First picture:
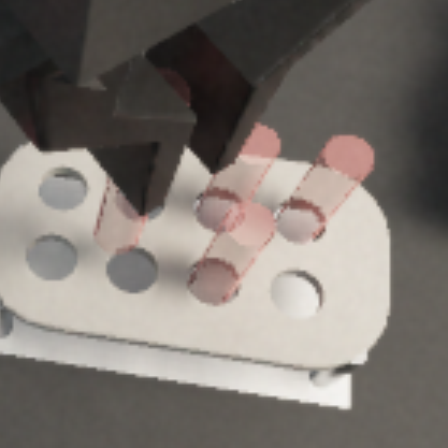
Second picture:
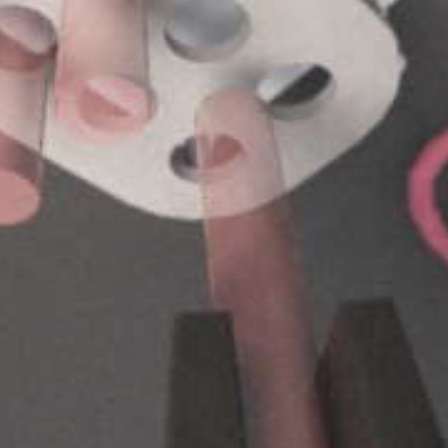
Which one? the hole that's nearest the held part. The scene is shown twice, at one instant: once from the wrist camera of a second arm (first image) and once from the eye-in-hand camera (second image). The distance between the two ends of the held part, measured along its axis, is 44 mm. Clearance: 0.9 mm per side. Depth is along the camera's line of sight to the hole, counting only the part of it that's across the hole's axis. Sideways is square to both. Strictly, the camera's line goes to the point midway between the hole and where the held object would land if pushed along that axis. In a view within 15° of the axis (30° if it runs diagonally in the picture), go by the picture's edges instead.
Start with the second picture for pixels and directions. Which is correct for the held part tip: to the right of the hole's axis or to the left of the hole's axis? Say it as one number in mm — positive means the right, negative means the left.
1.3
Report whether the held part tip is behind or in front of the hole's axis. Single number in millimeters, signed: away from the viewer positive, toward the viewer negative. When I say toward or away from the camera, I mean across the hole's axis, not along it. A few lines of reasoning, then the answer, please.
The second picture: tip at [231, 112], hole at [207, 29]
The first picture: tip at [116, 235], hole at [132, 269]
Let g be the gap along the axis, d the offset away from the second picture's camera, and s the offset to the right in the second picture
s ≈ 1.3 mm
In the second picture it looks 9.6 mm out along the axis: 0.64 g + 0.77 d - 0.01 s = 9.6
In the first picture it looks -5.1 mm across the axis (right is positive): -0.91 d - 0.42 s = -5.1
Solving: g = 9.0 mm, d = 5.0 mm
Final answer: 5.0
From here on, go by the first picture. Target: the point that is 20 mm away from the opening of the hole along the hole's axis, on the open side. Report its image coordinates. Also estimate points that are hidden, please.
[150, 222]
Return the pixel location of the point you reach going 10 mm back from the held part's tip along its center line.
[123, 210]
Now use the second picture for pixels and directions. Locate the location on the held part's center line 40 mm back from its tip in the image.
[280, 440]
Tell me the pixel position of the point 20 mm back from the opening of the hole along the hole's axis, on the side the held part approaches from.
[225, 155]
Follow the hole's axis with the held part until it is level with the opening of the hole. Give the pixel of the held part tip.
[222, 59]
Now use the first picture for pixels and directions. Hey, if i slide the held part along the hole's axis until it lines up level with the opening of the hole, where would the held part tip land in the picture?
[109, 256]
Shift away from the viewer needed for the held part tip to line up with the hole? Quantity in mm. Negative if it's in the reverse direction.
-1.2
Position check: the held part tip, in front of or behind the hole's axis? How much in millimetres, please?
behind, 1.2 mm
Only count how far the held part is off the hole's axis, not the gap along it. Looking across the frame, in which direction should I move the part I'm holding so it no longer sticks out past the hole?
To the right.
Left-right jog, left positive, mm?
-5.0 mm
